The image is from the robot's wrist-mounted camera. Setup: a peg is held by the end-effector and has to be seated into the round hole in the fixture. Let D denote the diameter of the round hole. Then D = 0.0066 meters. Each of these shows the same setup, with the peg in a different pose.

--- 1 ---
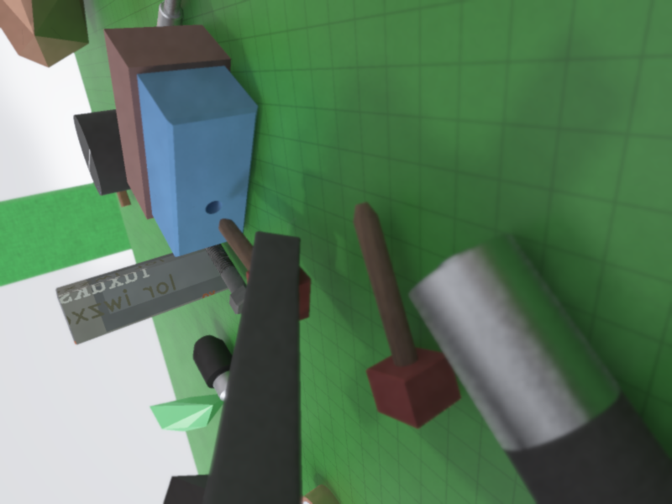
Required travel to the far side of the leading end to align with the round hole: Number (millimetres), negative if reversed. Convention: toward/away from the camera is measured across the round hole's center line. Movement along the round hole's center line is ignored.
-1.6
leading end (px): (223, 221)
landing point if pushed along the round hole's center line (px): (215, 209)
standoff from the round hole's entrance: 6.6 mm

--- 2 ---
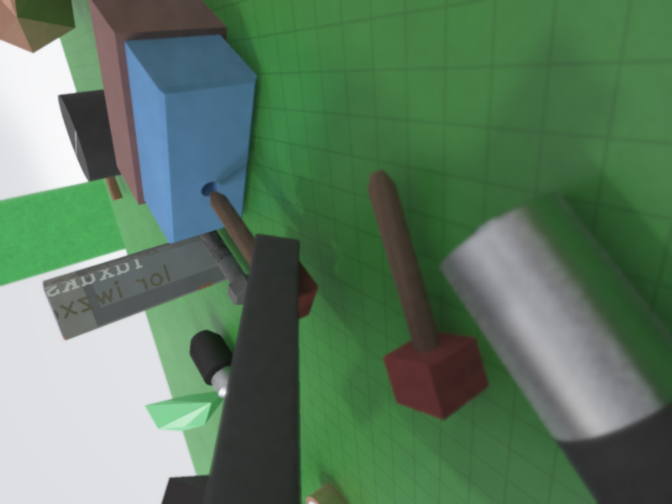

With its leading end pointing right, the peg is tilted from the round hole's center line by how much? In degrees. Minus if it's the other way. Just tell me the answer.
0

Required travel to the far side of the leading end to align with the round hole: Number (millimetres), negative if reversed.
0.0
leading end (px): (213, 194)
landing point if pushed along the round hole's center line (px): (210, 189)
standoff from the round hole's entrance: 2.8 mm

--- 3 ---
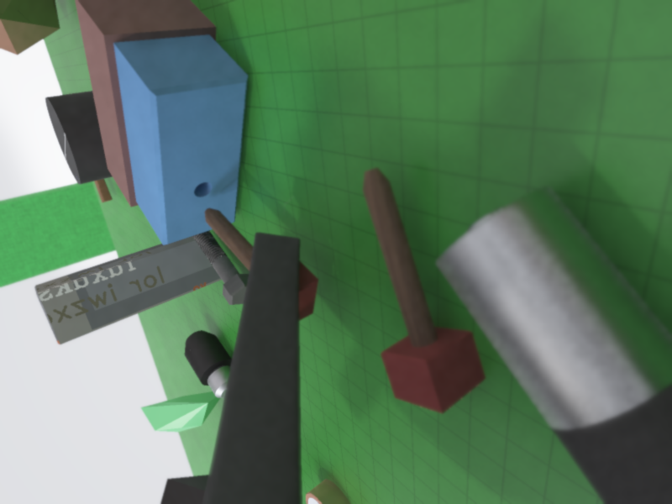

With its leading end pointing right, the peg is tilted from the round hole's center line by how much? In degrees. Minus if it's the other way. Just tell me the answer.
-5

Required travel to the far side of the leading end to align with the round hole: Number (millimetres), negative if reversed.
-5.7
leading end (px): (208, 211)
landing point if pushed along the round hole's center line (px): (202, 203)
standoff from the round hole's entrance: 4.5 mm

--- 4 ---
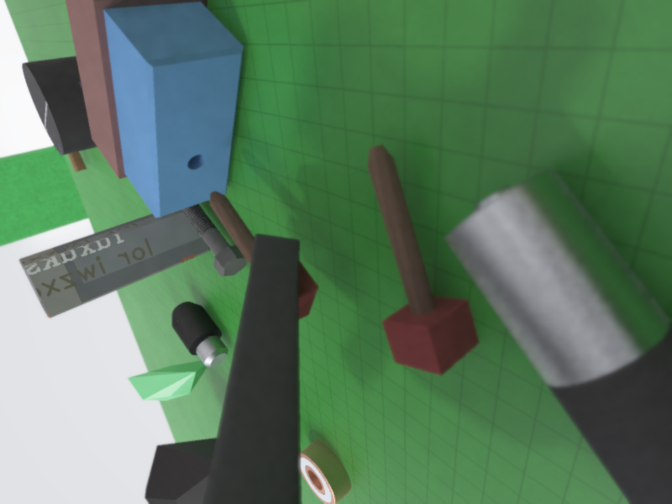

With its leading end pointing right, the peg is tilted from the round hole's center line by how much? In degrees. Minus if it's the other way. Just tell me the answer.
3

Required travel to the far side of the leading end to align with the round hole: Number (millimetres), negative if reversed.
-4.0
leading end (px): (213, 194)
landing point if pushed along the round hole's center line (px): (196, 171)
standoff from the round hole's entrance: 11.9 mm

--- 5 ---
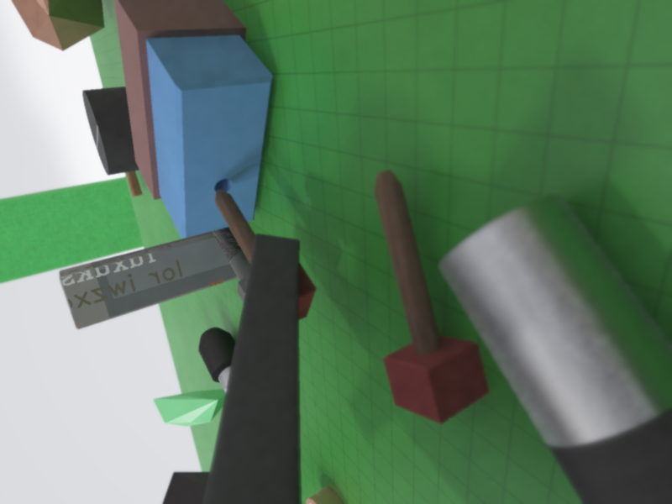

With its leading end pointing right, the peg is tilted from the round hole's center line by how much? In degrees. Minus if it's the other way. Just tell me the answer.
0

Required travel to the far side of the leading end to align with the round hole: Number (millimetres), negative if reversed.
0.9
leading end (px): (219, 192)
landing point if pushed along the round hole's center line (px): (216, 187)
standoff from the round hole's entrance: 2.6 mm

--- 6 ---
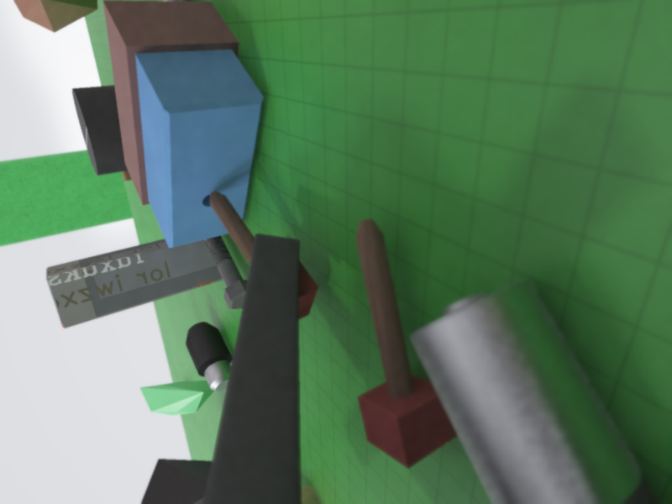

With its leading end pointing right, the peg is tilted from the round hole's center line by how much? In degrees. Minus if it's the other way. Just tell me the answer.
-5

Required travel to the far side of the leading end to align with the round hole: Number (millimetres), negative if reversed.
3.6
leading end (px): (213, 194)
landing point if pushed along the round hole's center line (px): (212, 192)
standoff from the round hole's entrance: 1.0 mm
